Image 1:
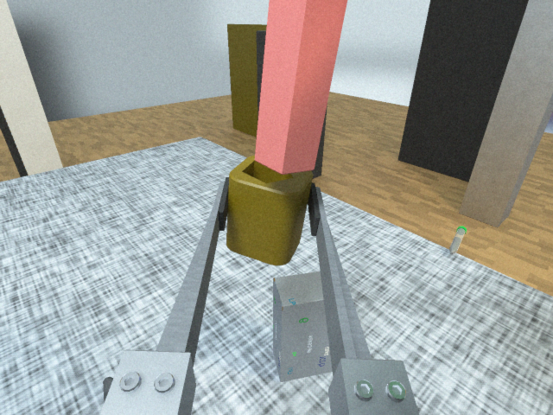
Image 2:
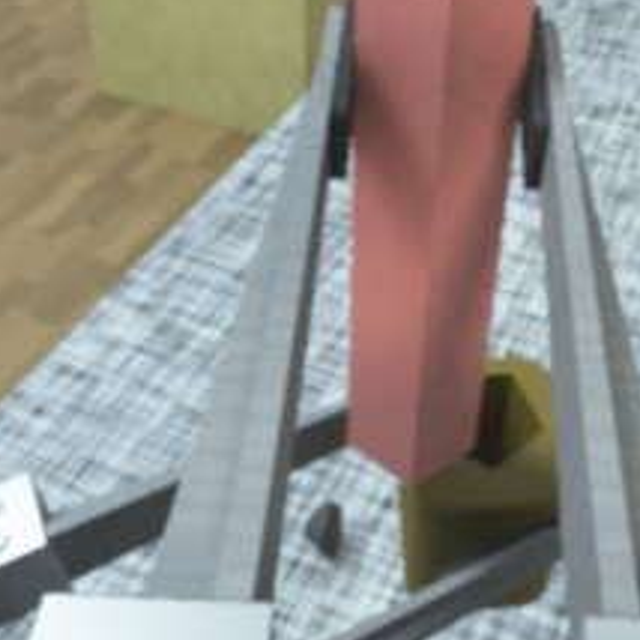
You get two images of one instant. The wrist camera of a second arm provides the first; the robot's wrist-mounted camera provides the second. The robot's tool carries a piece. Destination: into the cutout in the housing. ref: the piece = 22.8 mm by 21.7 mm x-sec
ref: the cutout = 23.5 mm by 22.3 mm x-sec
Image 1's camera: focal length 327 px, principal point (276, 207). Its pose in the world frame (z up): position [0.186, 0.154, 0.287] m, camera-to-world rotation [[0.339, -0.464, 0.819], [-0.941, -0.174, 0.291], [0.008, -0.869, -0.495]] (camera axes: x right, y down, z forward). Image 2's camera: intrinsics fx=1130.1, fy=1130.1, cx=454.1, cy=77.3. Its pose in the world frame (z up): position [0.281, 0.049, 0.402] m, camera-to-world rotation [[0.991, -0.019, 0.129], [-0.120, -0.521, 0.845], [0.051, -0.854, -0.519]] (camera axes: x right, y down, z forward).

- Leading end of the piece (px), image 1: (284, 162)
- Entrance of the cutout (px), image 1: (268, 171)
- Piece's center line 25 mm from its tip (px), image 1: (294, 97)
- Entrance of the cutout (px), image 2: (484, 416)
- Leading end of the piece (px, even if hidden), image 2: (410, 431)
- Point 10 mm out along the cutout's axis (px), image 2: (488, 385)
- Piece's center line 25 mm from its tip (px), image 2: (417, 343)
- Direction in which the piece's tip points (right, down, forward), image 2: [-0.07, 0.79, 0.61]
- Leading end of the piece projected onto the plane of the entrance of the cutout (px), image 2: (408, 474)
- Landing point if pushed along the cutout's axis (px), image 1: (280, 193)

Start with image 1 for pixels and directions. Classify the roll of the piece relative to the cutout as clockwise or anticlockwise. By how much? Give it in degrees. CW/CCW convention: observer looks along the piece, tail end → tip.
5 deg clockwise

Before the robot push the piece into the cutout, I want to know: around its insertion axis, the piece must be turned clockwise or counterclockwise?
Counterclockwise

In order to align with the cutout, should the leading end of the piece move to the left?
Yes

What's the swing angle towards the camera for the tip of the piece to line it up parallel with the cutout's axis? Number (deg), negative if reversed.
0

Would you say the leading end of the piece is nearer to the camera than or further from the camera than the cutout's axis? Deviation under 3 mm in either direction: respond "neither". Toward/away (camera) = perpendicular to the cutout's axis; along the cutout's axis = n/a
Nearer

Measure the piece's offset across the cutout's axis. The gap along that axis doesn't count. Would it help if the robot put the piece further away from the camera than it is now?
Yes

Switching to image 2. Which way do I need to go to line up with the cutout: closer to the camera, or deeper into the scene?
Deeper into the scene.
